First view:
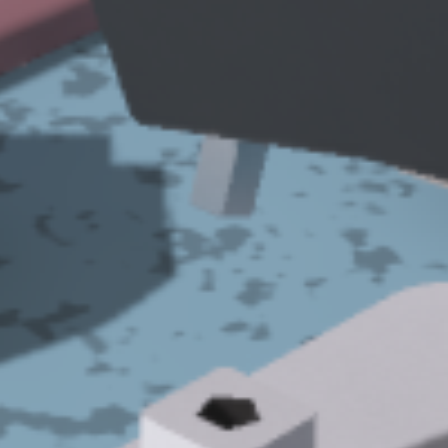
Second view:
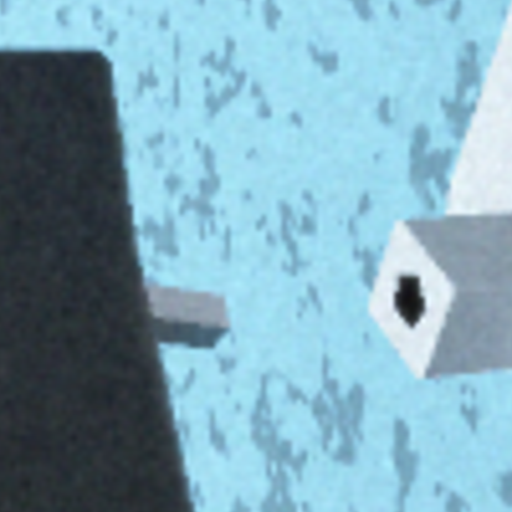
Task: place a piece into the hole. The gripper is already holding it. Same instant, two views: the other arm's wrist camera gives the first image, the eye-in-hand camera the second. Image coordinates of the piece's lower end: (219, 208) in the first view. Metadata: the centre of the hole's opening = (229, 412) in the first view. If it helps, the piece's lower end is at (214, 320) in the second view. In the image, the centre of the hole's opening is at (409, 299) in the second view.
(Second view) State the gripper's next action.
Swing the piece's back end 11° down in the image and 11° away from the camera, pivoting on its tip. Turn it 7° clockwise, as seen from its back end. Move the piece 0.12 cm towards the camera. Then guide it straight in.
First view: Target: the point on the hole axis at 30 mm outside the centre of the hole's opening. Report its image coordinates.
(243, 26)
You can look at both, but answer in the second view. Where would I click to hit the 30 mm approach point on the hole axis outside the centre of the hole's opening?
(58, 330)
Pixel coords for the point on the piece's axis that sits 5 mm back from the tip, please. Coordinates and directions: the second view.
(161, 312)
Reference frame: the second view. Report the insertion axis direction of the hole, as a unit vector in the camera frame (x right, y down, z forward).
[0.94, -0.05, 0.33]
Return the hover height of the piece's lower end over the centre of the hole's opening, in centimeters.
1.66
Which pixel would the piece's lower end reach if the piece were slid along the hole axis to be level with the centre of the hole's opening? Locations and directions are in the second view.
(402, 303)
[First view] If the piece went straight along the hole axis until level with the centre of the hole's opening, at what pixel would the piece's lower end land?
(213, 413)
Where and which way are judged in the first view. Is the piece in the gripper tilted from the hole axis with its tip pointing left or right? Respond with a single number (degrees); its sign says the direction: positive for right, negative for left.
-11
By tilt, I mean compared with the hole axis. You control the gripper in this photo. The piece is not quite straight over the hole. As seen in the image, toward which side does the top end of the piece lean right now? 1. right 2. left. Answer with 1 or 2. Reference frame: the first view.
1
